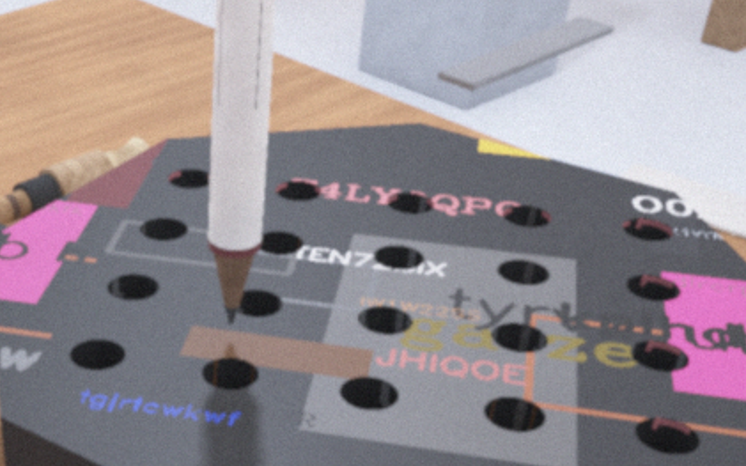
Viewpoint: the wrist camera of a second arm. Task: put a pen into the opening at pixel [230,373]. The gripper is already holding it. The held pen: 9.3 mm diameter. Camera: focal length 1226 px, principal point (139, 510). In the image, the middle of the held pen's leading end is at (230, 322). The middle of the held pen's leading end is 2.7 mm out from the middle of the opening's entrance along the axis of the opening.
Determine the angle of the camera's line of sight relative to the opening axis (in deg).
56 deg
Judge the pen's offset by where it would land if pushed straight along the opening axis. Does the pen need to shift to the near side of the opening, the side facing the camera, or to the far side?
near
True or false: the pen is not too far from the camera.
False
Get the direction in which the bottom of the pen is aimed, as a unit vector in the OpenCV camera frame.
[0.01, 0.76, 0.65]
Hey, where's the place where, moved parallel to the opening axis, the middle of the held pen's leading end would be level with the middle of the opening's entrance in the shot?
(230, 335)
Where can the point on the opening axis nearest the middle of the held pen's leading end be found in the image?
(230, 360)
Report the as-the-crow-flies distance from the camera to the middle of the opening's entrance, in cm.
22.2 cm
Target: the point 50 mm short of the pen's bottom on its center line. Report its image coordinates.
(243, 53)
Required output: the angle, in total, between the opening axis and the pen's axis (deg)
0 deg
